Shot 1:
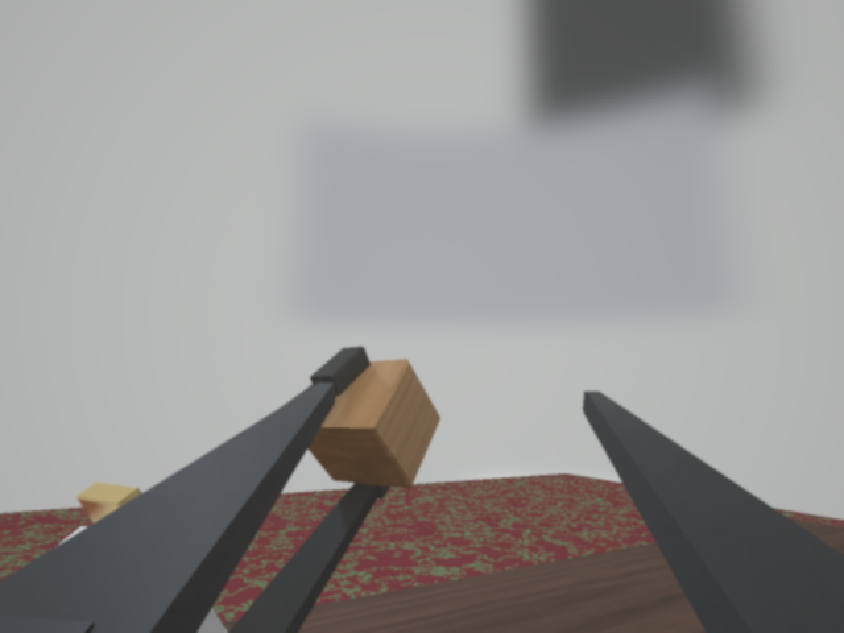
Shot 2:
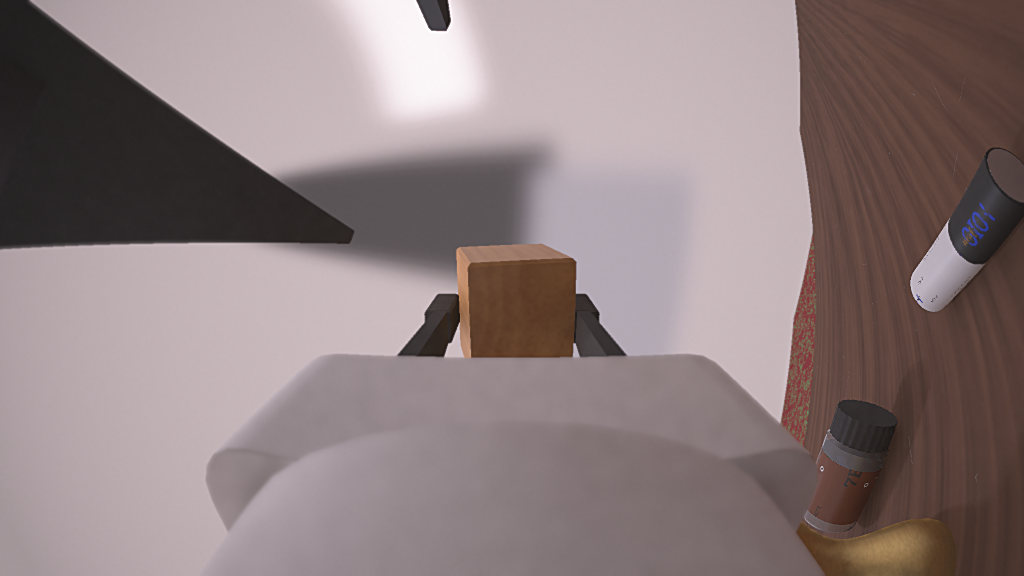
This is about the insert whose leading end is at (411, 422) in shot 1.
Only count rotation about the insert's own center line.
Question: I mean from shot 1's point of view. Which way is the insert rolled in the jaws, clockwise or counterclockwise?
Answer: Counterclockwise
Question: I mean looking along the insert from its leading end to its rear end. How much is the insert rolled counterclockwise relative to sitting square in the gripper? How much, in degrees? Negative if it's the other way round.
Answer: 13.2
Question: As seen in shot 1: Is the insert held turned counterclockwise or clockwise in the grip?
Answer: Counterclockwise
